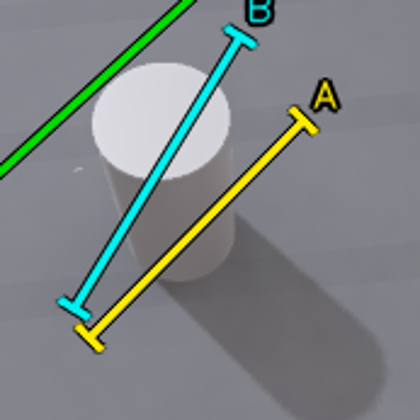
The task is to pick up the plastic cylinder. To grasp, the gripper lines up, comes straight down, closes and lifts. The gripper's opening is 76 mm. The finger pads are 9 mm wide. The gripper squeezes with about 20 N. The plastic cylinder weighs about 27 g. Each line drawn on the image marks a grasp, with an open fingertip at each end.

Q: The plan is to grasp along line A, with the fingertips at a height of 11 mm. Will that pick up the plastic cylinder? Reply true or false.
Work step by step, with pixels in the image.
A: Open fingertips: (89, 337) and (303, 120)
Way in: clear.
The fingers overlap it by 40 mm from their tips.
Width at the pads: 26 mm
Once gripped, the pads press on it about 10° from head-on.
Weight: about 27 g
Center of mass: (172, 182), 7 mm horizontally from the middle of where it's gripped
The pads can hold that.
Answer: true
